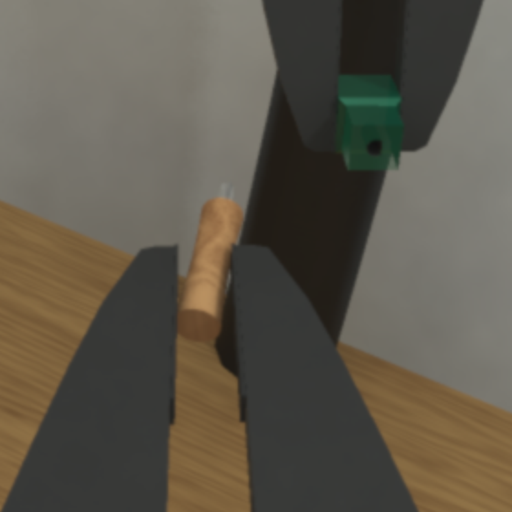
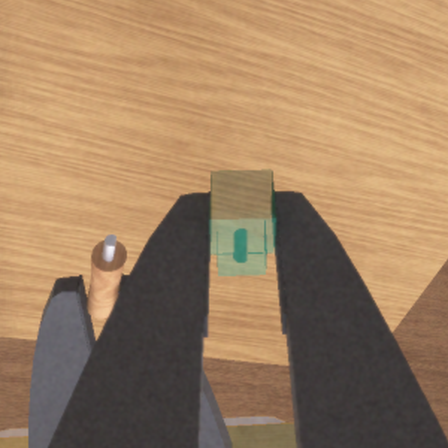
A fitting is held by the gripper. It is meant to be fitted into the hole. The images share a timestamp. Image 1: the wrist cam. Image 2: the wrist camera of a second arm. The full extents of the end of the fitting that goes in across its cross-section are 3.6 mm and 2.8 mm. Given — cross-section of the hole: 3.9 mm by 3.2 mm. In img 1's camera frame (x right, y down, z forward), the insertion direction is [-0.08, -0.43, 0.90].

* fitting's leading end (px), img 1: (228, 188)
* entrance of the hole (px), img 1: (375, 148)
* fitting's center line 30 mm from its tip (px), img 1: (203, 293)
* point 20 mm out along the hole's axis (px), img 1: (394, 198)
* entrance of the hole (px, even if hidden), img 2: (241, 255)
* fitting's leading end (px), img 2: (111, 240)
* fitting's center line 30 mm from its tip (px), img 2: (103, 291)
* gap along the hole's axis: 3.3 mm
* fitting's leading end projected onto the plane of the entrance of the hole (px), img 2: (110, 232)
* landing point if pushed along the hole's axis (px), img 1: (227, 180)
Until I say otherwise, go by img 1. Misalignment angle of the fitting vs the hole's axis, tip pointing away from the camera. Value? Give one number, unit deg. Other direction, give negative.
-6.9
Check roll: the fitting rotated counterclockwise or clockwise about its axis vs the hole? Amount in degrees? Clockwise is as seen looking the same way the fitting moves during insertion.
Unclear from this view: probably between 8.0° clockwise and 21.0° counterclockwise. I'd look again from closer, or from another side.
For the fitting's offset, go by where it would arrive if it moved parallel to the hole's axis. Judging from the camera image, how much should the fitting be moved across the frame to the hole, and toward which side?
33.7 mm toward the right
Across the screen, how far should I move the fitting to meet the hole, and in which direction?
33.7 mm to the right
